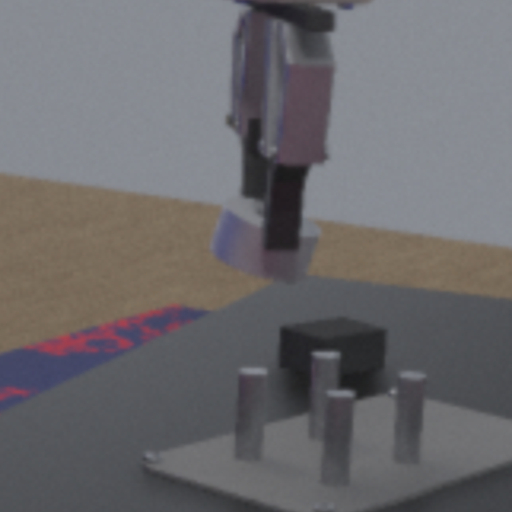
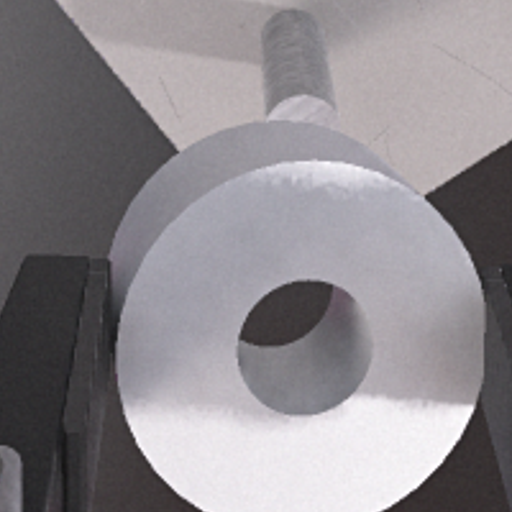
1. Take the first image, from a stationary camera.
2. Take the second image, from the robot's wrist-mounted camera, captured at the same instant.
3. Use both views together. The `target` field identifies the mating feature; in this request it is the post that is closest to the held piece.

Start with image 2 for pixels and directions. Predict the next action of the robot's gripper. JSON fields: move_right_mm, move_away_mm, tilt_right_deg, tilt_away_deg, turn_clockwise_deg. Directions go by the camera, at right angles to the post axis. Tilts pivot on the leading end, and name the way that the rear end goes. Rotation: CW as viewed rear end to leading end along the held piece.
{"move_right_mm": 4.6, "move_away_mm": 0.5, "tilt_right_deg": -10, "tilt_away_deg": 12, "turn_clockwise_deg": 0}
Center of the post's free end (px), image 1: (253,371)
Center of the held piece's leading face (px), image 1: (257,262)
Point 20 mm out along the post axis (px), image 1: (257,307)
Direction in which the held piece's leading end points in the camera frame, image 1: [-0.32, 0.95, 0.08]
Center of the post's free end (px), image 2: (303,130)
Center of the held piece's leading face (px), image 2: (272,286)
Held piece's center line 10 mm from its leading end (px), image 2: (293,325)
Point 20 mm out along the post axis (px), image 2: (312,216)
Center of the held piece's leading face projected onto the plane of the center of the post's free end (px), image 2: (263,129)
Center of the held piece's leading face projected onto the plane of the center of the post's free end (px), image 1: (251,367)
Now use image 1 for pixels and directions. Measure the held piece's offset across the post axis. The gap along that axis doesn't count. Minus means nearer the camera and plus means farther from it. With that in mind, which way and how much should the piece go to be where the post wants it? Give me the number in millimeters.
-4.5 mm
